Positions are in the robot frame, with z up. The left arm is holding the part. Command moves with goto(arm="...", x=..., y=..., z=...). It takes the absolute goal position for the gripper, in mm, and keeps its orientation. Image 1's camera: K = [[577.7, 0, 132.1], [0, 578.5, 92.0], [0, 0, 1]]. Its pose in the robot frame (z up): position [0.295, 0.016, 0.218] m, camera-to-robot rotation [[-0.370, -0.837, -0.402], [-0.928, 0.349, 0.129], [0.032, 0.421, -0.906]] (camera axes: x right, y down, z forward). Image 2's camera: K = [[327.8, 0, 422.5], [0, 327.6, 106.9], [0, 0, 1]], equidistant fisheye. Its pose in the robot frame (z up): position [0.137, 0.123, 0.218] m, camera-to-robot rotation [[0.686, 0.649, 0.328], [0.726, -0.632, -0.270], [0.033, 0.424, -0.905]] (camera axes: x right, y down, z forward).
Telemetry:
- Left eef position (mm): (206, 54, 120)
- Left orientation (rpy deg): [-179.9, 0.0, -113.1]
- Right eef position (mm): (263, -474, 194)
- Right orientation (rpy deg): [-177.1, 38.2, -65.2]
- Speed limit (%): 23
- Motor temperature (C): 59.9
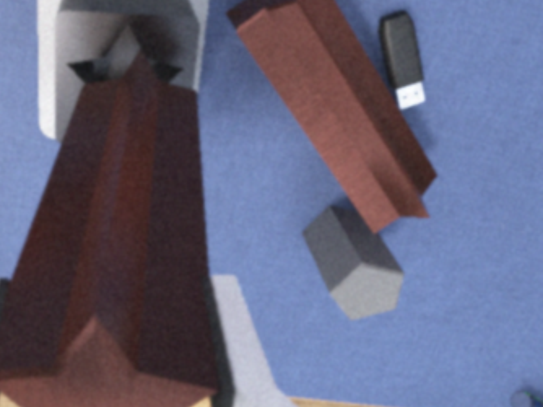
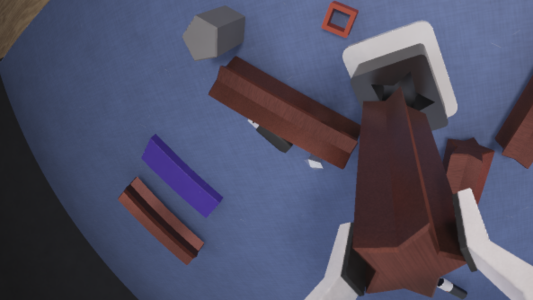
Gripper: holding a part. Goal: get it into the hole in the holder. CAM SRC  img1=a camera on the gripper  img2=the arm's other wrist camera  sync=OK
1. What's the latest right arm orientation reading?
[-177.1, 38.2, -65.2]
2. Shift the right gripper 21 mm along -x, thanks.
goto(arm="right", x=242, y=-474, z=194)
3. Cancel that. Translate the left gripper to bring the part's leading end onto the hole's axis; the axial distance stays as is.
goto(arm="left", x=208, y=59, z=120)
